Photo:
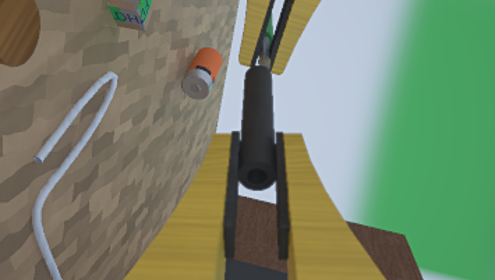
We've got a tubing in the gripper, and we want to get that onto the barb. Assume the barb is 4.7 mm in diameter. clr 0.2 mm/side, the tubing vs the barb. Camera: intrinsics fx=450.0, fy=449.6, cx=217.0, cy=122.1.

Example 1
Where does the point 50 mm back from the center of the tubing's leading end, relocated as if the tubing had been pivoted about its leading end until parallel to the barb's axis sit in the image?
(257, 167)

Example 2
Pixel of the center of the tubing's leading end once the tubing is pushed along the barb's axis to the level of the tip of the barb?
(258, 63)

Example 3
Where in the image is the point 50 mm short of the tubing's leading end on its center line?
(257, 167)

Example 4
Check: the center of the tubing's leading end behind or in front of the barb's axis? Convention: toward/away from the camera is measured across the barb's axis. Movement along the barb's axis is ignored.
in front

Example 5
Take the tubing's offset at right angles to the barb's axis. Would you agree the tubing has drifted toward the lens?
Yes

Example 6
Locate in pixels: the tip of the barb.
(264, 69)

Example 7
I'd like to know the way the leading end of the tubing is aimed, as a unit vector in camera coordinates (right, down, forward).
[0.08, -0.55, 0.83]

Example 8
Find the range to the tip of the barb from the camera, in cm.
16.9 cm

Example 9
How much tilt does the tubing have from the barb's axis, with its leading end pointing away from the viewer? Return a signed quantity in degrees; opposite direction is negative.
0.0

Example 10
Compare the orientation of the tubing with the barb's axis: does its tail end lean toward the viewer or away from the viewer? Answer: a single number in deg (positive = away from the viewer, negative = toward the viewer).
0.0

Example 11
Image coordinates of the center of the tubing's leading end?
(258, 77)
